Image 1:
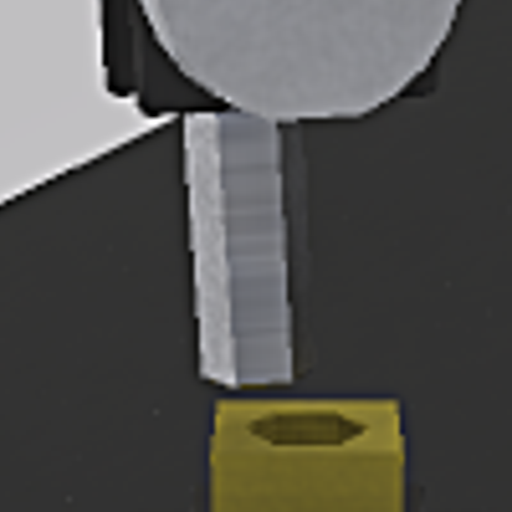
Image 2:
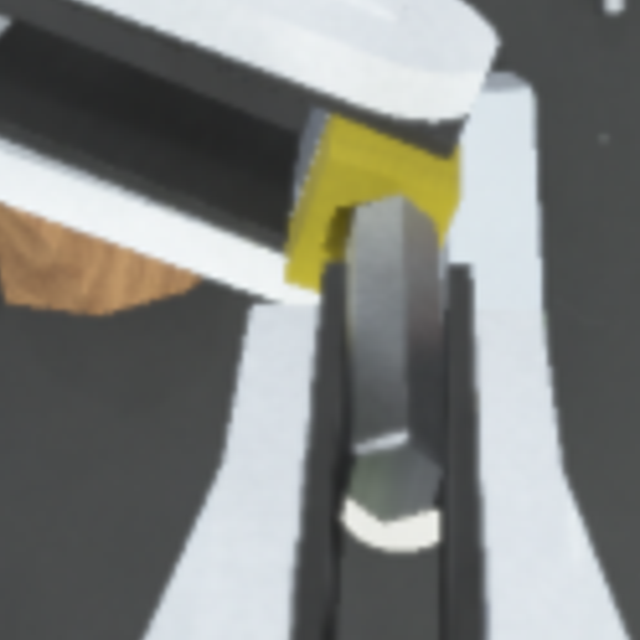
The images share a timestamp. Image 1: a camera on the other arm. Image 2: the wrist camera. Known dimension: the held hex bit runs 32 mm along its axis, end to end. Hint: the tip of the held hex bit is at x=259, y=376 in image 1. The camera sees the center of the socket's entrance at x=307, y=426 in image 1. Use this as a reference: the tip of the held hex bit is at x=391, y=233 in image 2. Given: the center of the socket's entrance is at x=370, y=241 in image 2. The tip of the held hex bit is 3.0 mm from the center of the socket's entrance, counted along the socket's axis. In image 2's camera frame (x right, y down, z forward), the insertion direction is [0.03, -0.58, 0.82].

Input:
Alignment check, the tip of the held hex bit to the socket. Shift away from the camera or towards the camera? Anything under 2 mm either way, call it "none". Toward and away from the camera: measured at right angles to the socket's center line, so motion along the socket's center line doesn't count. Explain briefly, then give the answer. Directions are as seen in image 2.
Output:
Image 2: tip at x=391, y=233, socket at x=370, y=241
Image 1: tip at x=259, y=376, socket at x=307, y=426
Let g be the gap along the axis, d the offset away from image 2's camera, and s the offset to the right in image 2
s ≈ 1.5 mm
In image 2 it looks -0.8 mm out along the axis: 0.51 g + 0.86 d - 0.01 s = -0.8
In image 1 it looks 3.1 mm out along the axis: 0.95 g + 0.09 d + 0.3 s = 3.1
Solving: g = 3.0 mm, d = -2.7 mm
Answer: away
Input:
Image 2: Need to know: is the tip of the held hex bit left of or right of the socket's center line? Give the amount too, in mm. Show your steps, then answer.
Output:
Tip at x=391, y=233, socket at x=370, y=241
Gap along the axis ≈ 3.0 mm
Pushed straight in, it lands at x=392, y=212
Its miss has a component of 20.2 px right
Scale that way ≈ 13.18 px/mm
Offset = 20.2 / 13.18 = 1.5 mm
Answer: right, 1.5 mm
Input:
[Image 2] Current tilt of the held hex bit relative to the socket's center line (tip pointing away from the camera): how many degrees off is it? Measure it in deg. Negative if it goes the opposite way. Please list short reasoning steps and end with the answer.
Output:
Tip at x=391, y=233
30 mm back along its center line: x=394, y=459
If it were straight, that would be at x=380, y=478
The difference has a component of 18.6 px towards the camera
At about 12.91 px/mm, that's 18.6 / 12.91 = 1.4 mm
Its tail end leans asin(1.4 / 30) = 3° that way, so its tip points away from the camera
Answer: 3
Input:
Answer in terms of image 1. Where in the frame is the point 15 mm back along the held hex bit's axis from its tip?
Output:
x=243, y=132
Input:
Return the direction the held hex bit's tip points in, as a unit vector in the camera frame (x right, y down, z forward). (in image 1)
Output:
[0.05, 0.92, 0.38]
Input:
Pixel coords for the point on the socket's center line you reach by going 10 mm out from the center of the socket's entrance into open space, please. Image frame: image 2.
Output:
x=366, y=312
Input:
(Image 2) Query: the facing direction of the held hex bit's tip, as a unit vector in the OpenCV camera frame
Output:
[0.00, -0.54, 0.84]
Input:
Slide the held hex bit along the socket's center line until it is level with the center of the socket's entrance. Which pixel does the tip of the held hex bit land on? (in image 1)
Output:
x=259, y=423
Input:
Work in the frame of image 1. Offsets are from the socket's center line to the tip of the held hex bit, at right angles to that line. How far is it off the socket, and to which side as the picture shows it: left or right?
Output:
3.0 mm to the left
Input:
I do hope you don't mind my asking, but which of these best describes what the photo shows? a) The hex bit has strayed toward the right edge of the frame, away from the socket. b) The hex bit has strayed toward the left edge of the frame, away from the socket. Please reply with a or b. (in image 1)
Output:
b
